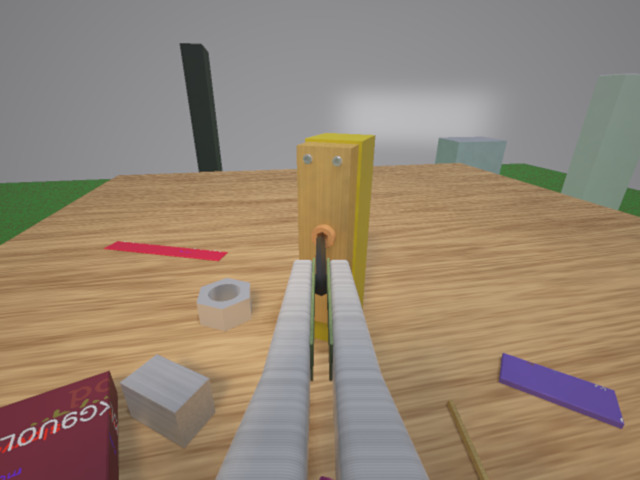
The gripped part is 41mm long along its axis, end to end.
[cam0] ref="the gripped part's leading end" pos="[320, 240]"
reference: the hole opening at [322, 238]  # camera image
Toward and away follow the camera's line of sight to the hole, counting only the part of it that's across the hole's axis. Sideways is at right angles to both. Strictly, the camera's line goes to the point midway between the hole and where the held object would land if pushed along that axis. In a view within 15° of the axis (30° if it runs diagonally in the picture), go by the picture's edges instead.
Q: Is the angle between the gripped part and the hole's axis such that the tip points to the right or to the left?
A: Left
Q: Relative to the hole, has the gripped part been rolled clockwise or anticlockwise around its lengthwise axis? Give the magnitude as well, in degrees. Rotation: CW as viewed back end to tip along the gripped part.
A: 0 degrees
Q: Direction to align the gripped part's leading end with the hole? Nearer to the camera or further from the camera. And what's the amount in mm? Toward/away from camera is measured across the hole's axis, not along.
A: Further, 0.6 mm
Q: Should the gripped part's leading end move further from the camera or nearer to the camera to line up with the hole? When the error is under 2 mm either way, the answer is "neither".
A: neither
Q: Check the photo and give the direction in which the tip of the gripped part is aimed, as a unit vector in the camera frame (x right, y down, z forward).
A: [0.00, -0.41, 0.91]
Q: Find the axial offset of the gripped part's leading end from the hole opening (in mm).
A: 3.2 mm
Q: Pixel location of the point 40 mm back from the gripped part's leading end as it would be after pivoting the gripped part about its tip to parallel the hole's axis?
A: [279, 285]
